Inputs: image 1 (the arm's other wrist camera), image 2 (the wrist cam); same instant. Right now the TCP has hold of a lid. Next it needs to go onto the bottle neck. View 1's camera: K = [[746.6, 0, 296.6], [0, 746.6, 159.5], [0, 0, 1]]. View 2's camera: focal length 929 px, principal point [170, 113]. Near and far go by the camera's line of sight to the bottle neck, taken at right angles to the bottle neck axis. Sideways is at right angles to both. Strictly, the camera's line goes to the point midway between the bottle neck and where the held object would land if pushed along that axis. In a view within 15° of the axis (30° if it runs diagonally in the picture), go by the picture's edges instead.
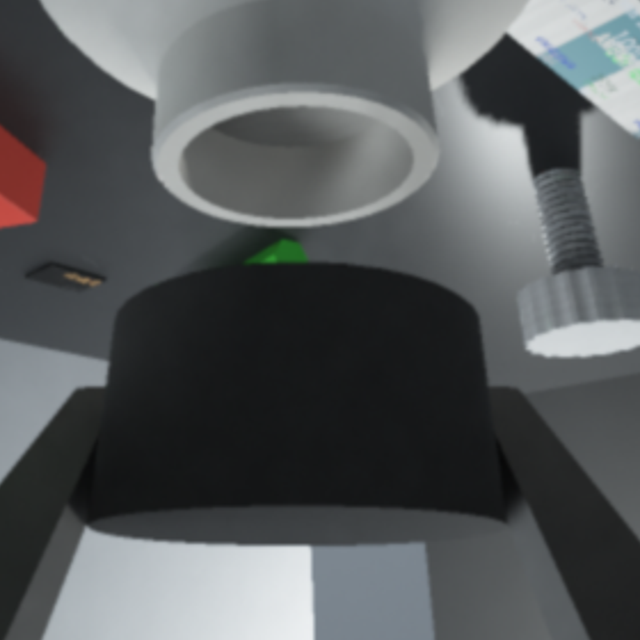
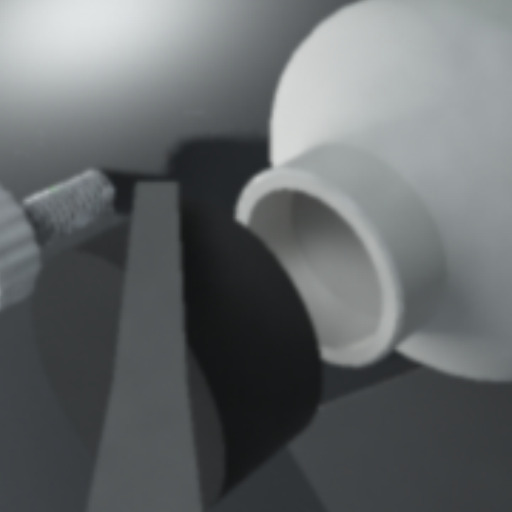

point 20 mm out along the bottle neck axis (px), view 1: [301, 321]
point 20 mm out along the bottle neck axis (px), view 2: [227, 323]
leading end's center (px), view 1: [297, 332]
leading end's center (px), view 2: [218, 319]

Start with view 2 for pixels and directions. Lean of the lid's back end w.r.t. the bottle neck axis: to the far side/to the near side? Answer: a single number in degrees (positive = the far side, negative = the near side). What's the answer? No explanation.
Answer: -3
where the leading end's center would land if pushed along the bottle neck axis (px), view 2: [304, 264]
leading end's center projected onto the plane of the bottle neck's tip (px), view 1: [292, 175]
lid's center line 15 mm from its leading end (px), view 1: [297, 469]
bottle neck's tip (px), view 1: [296, 170]
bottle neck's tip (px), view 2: [310, 270]

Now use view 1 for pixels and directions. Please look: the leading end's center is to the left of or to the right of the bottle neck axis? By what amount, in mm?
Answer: 0.6 mm left
